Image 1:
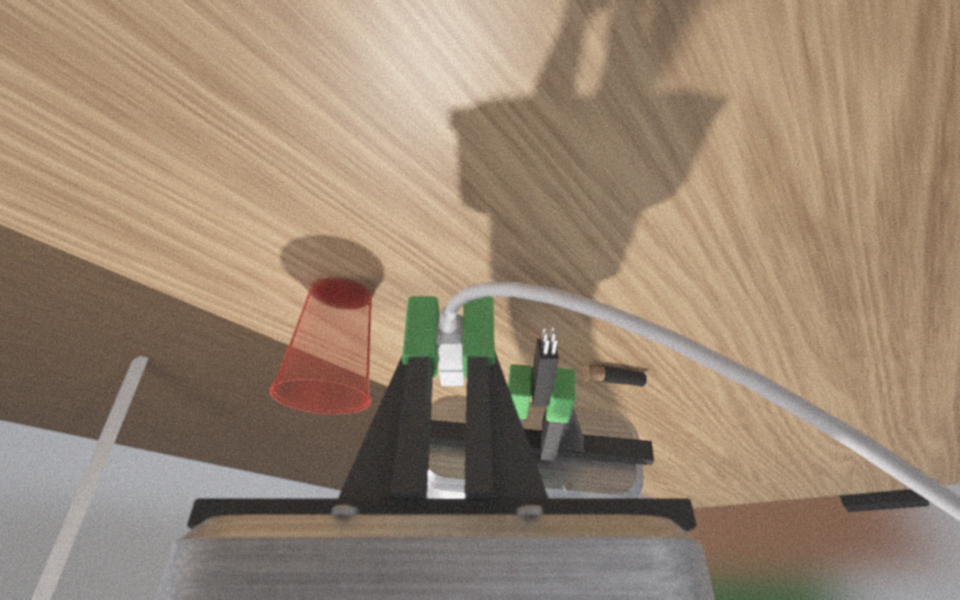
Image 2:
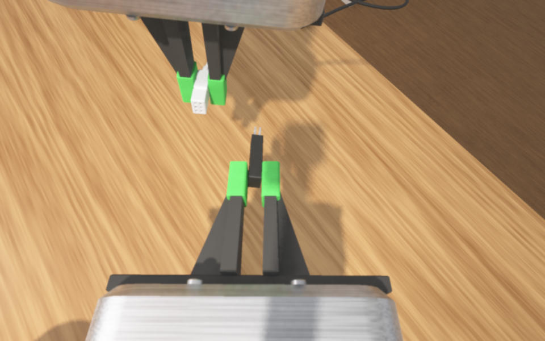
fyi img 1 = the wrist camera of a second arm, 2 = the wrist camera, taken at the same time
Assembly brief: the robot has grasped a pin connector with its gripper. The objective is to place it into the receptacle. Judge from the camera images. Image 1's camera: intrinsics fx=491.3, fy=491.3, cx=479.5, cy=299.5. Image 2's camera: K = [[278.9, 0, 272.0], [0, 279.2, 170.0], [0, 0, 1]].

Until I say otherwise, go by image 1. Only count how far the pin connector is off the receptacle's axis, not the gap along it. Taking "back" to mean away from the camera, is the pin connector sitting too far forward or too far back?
too far back

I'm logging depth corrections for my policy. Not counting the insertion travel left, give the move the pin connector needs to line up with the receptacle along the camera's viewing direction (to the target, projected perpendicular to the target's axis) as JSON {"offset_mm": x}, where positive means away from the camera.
{"offset_mm": -17}

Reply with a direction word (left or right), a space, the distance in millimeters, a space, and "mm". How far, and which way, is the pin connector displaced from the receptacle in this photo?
right 28 mm

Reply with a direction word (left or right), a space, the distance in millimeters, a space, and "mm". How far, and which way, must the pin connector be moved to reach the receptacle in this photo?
left 28 mm

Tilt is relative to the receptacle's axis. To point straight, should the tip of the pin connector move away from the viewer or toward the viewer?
toward
